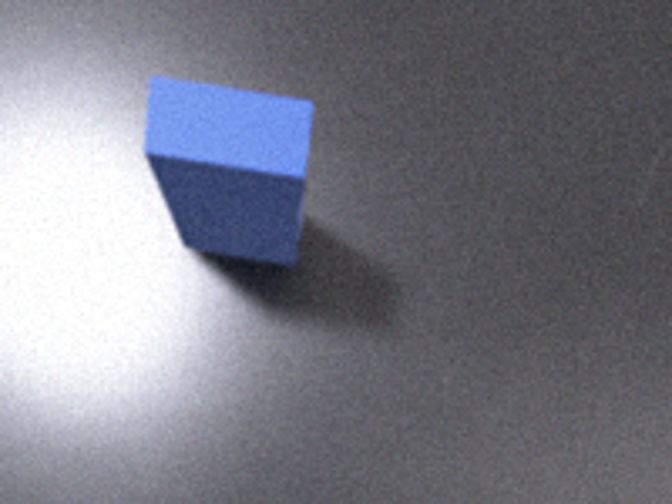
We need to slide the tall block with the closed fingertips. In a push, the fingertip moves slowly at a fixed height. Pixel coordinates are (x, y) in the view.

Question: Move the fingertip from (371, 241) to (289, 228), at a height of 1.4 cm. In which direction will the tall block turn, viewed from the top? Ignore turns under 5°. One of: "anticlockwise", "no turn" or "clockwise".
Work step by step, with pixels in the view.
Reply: In the view, it goes mostly left.
The center of mass is at (236, 188). Projected to the push's height, it's at (241, 218).
The push's line passes through the center of mass.
Pushing left, through the center of mass, slides it with almost no turn.
Answer: no turn
